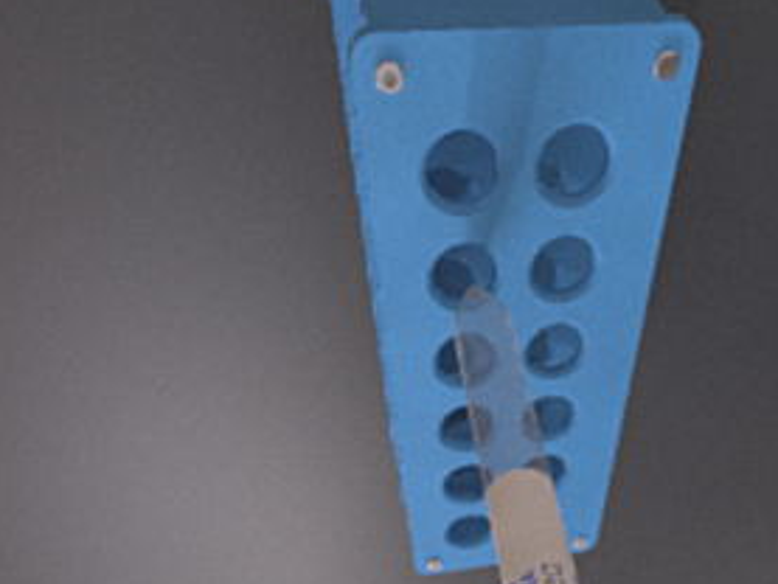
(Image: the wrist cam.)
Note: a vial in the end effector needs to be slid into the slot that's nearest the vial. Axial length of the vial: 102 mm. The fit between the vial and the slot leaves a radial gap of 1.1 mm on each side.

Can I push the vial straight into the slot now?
No. Tilt the vial's back end 2° right, pivoting on its leading end. Shift the vial 1.0 mm left and 0.9 mm toward the camera. Then push it straight in.
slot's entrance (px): (465, 278)
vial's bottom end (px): (474, 291)
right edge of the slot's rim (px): (497, 268)
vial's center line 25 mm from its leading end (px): (494, 380)
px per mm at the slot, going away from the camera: 4.6
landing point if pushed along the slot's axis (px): (471, 280)
